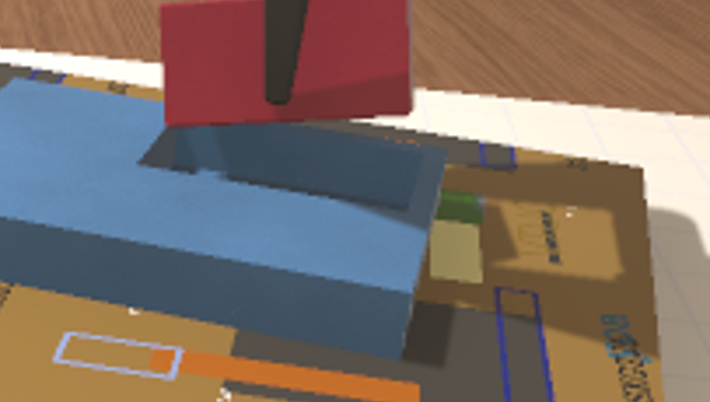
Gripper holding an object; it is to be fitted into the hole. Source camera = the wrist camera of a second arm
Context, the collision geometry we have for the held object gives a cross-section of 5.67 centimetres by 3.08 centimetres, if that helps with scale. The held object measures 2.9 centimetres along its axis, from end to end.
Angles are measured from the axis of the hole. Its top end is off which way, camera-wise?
Away from the camera.
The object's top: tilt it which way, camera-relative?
Toward the camera.
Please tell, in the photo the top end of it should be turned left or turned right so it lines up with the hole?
right
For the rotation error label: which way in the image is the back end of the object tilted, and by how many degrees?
Left, 9°
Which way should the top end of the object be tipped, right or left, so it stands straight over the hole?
It should be tipped right.
